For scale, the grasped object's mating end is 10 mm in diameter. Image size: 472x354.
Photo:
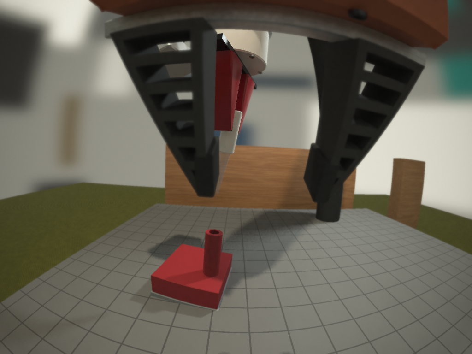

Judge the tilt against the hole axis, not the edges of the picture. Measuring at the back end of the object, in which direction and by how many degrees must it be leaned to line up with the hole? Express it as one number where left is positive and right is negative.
+5.2°
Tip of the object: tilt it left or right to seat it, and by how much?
Right by 5.2°
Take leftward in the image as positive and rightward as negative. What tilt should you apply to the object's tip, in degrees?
-5.2°
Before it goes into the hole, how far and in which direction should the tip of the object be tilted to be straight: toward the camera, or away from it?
9.4° toward the camera
